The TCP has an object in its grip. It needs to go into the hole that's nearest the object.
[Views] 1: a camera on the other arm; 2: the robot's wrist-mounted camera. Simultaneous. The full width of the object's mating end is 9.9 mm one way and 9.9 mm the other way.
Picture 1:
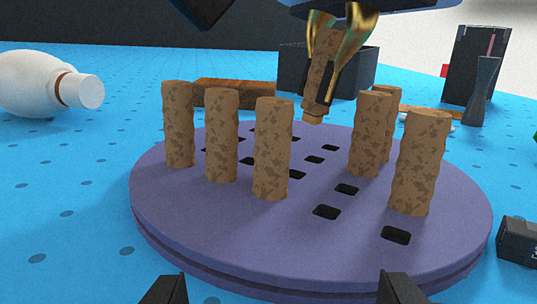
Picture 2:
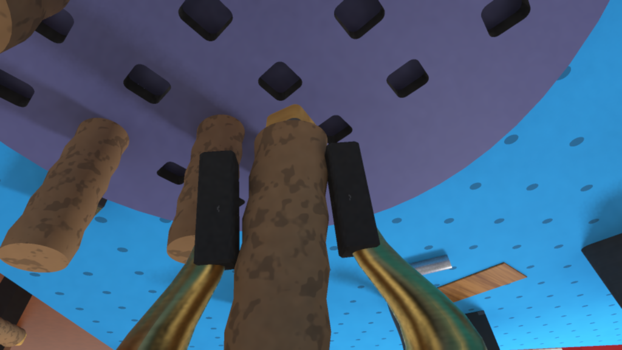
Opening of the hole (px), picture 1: [314, 159]
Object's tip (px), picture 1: [311, 121]
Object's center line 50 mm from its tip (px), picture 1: [333, 34]
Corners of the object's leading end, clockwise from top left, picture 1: [300, 119], [309, 118], [322, 123], [313, 125]
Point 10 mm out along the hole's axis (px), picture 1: [316, 144]
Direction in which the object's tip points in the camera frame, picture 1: [-0.18, 0.90, 0.39]
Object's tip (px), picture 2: [292, 121]
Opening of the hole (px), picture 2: [280, 82]
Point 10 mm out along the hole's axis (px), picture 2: [280, 101]
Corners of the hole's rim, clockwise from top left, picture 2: [254, 81], [280, 58], [305, 82], [280, 103]
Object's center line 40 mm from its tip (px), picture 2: [280, 284]
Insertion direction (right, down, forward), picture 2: [-0.06, -0.75, 0.66]
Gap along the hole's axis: 23.3 mm
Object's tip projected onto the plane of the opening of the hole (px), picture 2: [290, 72]
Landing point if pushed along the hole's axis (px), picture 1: [307, 157]

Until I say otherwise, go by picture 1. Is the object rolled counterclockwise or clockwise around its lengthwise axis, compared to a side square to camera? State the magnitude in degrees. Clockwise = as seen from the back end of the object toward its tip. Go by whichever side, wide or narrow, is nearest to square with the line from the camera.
Unclear from this view: probably between 39 degrees clockwise and 11 degrees clockwise. A closer look or another angle would help.

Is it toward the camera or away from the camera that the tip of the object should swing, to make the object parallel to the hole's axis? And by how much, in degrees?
Toward, 1 degree

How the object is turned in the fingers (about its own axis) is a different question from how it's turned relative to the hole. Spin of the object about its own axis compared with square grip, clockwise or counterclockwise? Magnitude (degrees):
Counterclockwise, 32 degrees

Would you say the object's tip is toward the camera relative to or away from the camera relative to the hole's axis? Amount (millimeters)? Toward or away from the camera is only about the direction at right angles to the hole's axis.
Away, 1.5 mm

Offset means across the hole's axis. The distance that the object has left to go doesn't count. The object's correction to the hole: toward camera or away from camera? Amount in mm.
Toward camera, 1.5 mm.

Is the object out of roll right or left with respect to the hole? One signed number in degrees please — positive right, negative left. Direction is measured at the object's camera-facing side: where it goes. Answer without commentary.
-10

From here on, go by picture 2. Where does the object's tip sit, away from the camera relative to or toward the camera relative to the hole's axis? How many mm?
Toward, 3.3 mm
